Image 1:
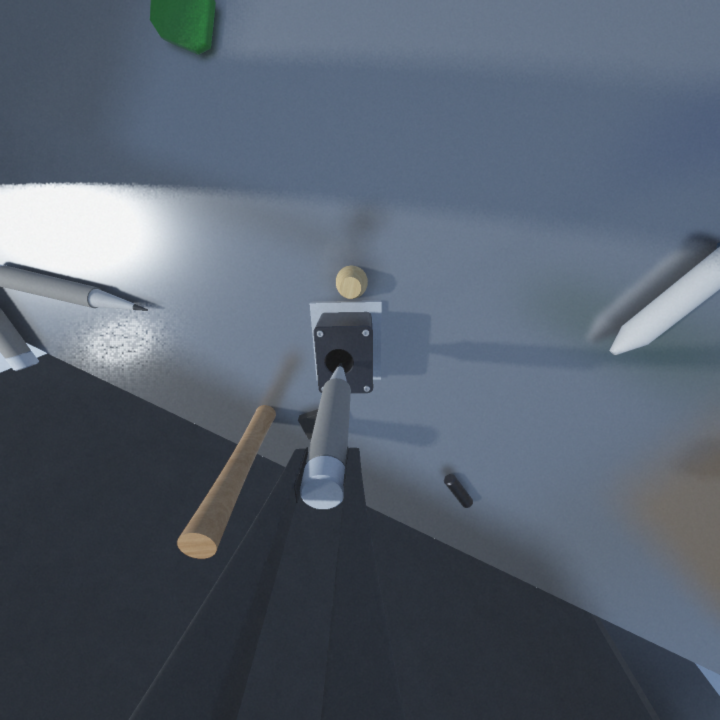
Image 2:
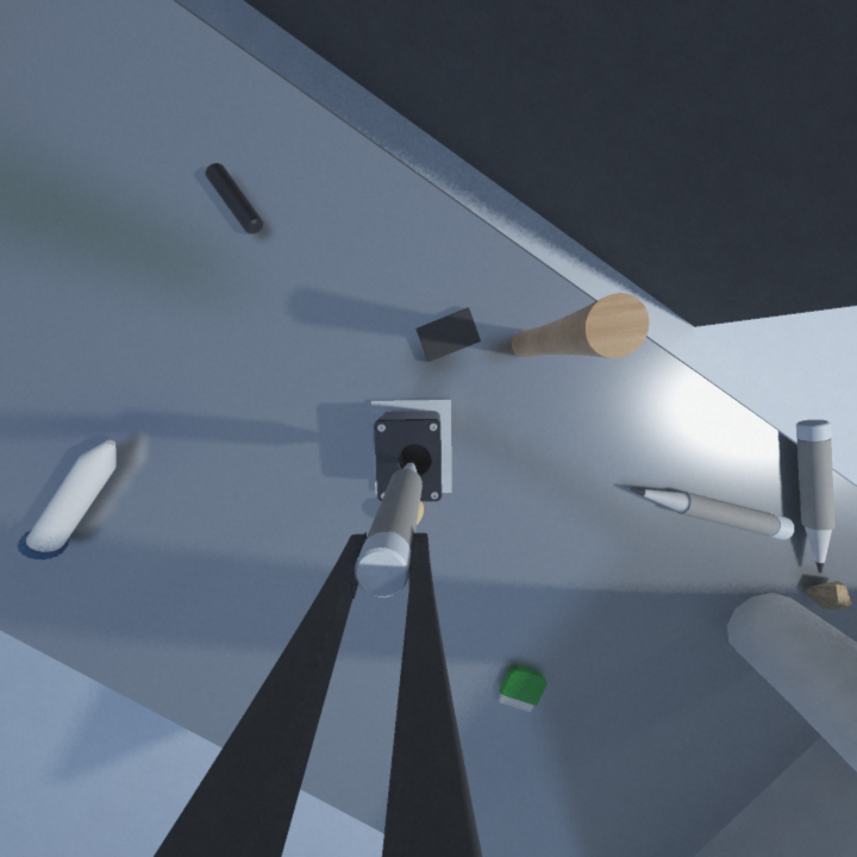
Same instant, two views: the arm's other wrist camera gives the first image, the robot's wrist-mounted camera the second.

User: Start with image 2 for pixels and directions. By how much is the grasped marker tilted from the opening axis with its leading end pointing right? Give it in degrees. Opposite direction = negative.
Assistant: +1
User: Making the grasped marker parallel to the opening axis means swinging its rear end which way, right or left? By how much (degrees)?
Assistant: Right, 1 deg
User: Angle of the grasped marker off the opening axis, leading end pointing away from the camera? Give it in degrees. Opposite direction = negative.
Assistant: -1
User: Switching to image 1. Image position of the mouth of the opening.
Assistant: (339, 362)
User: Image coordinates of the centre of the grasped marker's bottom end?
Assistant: (340, 364)
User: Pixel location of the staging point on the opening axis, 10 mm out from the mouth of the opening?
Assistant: (338, 367)
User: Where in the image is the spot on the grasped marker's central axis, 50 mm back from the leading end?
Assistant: (336, 394)
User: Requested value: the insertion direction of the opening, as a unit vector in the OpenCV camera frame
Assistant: [0.01, -0.41, 0.91]
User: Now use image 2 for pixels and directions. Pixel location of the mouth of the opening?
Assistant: (414, 460)
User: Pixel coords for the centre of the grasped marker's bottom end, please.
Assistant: (412, 462)
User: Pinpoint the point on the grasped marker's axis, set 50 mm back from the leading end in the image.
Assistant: (405, 487)
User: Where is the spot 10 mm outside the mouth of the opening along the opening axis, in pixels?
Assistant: (413, 464)
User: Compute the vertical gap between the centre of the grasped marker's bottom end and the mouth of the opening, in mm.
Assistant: 3 mm
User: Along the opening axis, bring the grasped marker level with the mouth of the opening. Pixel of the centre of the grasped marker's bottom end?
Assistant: (412, 461)
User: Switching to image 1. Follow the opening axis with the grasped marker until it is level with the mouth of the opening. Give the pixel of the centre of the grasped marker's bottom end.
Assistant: (341, 362)
